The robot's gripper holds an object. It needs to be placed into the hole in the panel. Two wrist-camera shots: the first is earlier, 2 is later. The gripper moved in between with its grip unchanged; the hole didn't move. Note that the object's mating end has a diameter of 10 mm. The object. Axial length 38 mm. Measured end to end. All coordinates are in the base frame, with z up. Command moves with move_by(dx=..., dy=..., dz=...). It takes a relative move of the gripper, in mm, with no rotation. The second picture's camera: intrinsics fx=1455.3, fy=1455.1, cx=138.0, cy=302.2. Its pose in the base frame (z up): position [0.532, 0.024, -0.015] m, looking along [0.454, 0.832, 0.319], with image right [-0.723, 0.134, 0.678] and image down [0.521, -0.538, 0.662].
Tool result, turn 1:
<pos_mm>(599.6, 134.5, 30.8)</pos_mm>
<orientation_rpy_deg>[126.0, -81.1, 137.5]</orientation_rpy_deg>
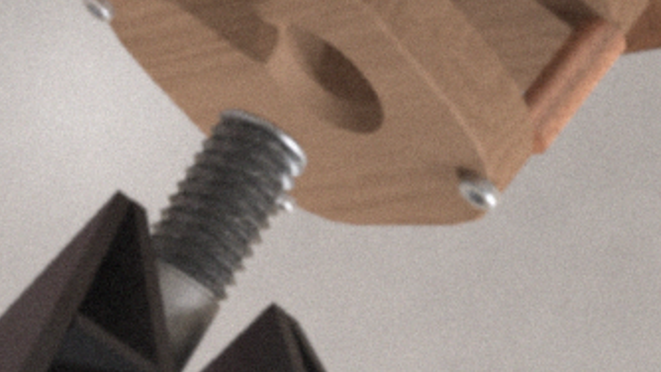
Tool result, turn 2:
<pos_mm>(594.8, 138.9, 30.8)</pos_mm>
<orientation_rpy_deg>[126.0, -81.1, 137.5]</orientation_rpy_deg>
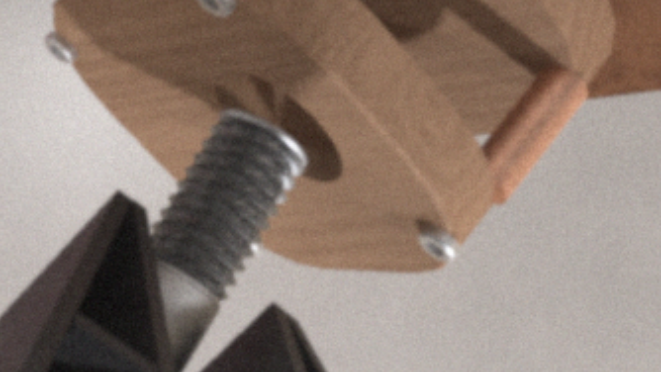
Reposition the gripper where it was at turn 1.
move_by(dx=4.8, dy=-4.4, dz=0.0)

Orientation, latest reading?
[126.0, -81.1, 137.5]

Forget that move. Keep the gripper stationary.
move_by(dx=0.0, dy=0.0, dz=0.0)
